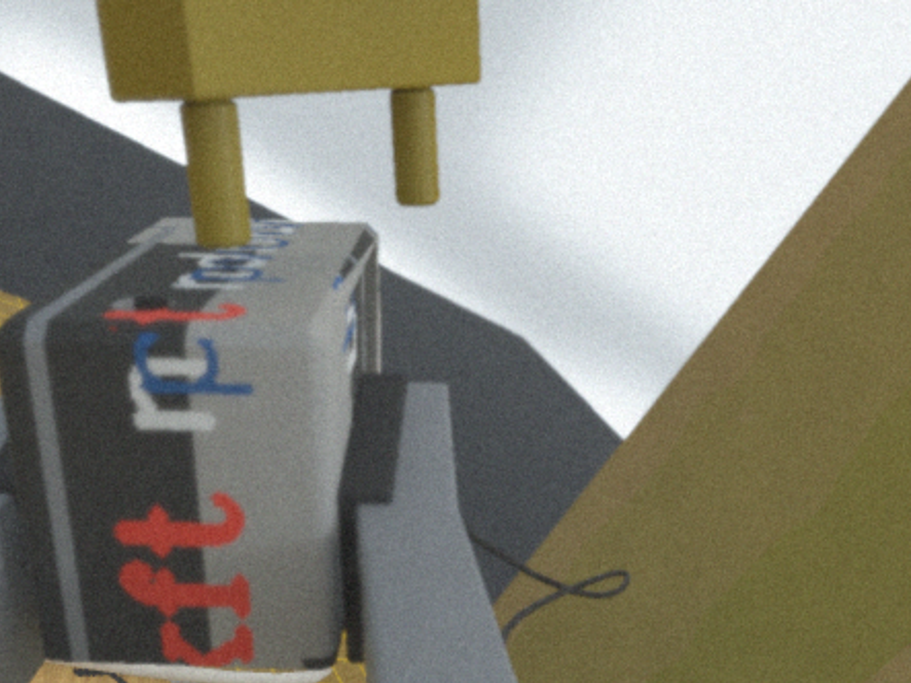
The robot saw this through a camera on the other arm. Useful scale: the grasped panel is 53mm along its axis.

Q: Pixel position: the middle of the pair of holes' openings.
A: (188,266)
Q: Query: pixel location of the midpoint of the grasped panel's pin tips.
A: (332,223)
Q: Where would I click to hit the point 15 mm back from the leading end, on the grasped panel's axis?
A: (321,85)
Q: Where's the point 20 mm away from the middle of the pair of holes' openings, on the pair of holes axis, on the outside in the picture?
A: (172,84)
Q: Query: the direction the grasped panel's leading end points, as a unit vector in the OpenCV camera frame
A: [0.04, 0.93, 0.37]
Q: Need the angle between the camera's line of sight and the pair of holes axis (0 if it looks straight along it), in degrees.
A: 78
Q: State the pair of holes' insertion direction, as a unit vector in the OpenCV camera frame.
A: [-0.02, 0.91, 0.41]
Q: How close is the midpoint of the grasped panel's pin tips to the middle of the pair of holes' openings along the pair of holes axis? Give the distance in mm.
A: 5.0 mm
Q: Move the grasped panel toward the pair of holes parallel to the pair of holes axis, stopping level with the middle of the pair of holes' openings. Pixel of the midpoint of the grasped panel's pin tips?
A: (333,266)
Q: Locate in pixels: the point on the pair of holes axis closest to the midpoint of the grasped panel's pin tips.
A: (184,222)
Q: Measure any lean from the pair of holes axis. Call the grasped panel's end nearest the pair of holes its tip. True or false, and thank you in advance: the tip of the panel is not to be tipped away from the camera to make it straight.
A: False
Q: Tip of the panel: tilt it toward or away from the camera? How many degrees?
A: Away, 3°
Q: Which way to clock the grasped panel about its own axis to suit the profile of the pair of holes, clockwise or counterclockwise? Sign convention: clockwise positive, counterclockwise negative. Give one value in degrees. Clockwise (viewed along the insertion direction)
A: -31
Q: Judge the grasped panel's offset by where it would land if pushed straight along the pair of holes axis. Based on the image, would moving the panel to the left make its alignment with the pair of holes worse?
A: No
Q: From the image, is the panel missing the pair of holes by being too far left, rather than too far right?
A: No
